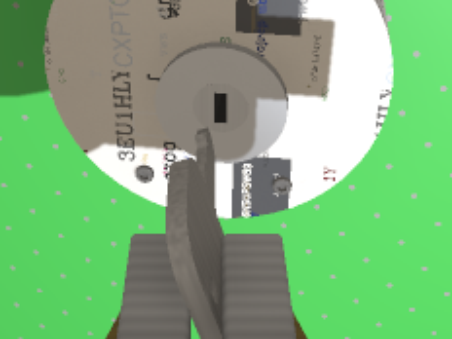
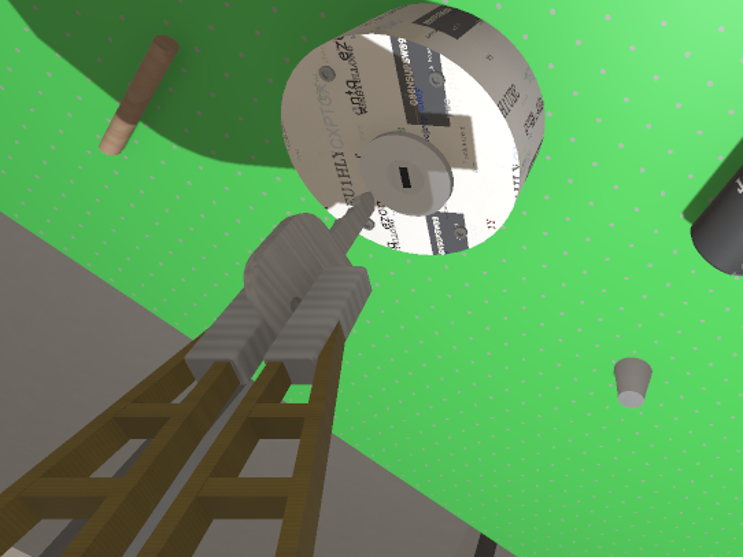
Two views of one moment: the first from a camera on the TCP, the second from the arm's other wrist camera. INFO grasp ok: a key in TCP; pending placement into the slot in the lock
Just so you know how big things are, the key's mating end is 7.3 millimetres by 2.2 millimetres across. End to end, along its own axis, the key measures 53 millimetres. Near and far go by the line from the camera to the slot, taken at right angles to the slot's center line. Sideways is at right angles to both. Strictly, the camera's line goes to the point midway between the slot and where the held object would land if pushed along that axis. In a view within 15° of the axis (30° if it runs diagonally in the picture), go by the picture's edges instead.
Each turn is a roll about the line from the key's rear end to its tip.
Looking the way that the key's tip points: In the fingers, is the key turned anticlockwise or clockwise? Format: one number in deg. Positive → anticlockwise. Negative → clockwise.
+17

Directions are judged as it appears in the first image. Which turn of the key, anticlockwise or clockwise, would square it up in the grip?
Clockwise
